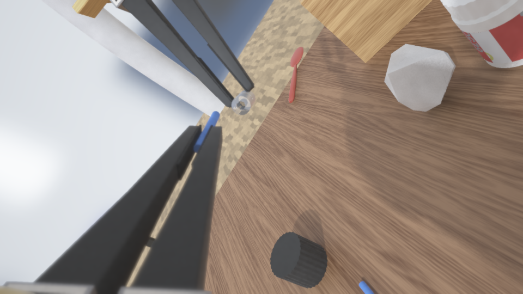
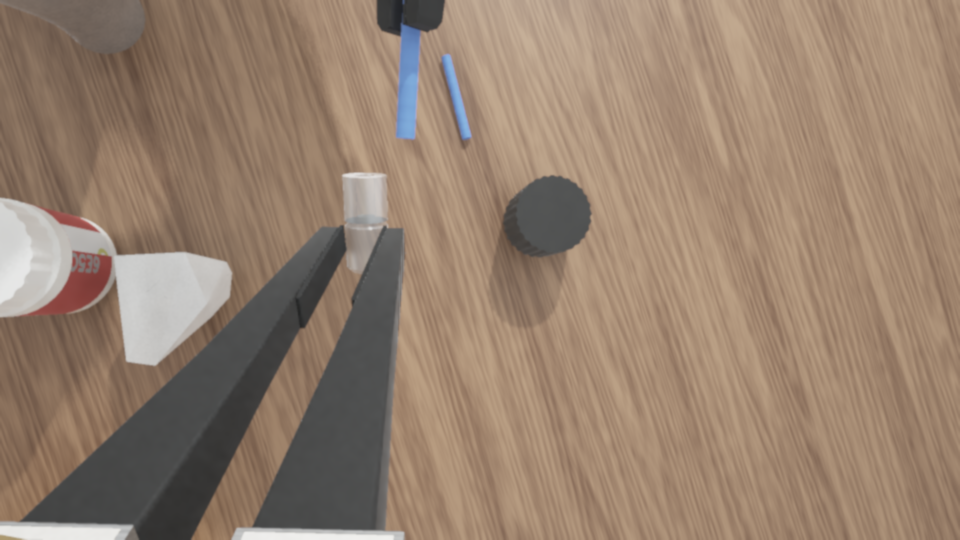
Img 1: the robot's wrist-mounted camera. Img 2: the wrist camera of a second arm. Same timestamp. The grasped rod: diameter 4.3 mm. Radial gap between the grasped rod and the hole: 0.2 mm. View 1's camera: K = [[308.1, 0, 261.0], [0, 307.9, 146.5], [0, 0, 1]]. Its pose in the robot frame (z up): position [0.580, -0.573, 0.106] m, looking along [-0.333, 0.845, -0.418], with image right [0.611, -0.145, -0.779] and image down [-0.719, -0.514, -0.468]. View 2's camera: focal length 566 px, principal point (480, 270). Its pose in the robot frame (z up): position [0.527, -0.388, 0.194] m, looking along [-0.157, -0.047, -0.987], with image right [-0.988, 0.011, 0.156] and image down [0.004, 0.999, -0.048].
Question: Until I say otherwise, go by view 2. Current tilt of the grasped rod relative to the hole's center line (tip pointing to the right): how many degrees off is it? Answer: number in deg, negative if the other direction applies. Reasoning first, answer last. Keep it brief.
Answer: Tip at (405, 138)
20 mm back along its center line: (410, 47)
If it were straight, that would be at (403, 44)
The difference has a component of 7.1 px to the right
At about 4.54 px/mm, that's 7.1 / 4.54 = 1.6 mm
Its back end leans asin(1.6 / 20) = 5° that way, so its tip points to the left
Answer: -5

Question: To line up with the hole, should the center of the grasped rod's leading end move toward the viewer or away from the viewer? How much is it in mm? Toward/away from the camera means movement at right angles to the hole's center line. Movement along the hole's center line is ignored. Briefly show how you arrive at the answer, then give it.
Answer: View 2: tip at (405, 138), hole at (364, 175)
View 1: tip at (215, 114), hole at (241, 105)
Let g be the gap along the axis, d the offset away from view 2's camera, and s the offset to the right in view 2
s ≈ 9.7 mm
In view 2 it looks 8.3 mm out along the axis: 0.99 g + 0.11 d = 8.3
In view 1 it looks -7.1 mm across the axis (right is positive): 1.0 d + 0.04 s = -7.1
Solving: g = 9.2 mm, d = -7.5 mm
Answer: 7.5 mm away

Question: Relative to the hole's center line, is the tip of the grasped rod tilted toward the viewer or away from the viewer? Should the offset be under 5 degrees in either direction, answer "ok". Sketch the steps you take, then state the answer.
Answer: Tip at (405, 138)
20 mm back along its center line: (410, 47)
If it were straight, that would be at (403, 44)
The difference has a component of 1.2 px away from the viewer
At about 0.5 px/mm, that's 1.2 / 0.5 = 2.4 mm
Its back end leans asin(2.4 / 20) = 7° that way, so its tip points toward the viewer
Answer: toward

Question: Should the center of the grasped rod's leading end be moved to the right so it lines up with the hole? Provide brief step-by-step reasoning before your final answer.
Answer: Tip at (405, 138), hole at (364, 175)
Gap along the axis ≈ 9.3 mm
Pushed straight in, it lands at (406, 178)
Its miss has a component of 41.4 px to the right
Scale that way ≈ 4.24 px/mm
Offset = 41.4 / 4.24 = 9.8 mm
Answer: no

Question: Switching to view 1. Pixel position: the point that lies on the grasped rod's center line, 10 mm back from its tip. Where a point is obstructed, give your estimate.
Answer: (212, 121)

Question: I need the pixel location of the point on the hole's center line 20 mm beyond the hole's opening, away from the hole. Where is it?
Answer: (234, 113)

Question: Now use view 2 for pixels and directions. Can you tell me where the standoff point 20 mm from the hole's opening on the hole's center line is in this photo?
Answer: (361, 89)

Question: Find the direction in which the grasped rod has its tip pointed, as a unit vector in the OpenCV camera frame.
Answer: [-0.07, 0.99, 0.14]

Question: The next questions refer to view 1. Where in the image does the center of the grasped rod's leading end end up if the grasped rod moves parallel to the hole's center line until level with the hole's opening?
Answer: (219, 111)

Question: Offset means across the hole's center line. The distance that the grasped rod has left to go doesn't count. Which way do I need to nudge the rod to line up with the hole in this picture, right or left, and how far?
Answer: Right, 11.9 mm

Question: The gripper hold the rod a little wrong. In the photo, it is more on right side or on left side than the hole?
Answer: Left side

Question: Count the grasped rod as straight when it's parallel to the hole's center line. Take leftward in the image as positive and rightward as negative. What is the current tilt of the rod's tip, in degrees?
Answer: 3°
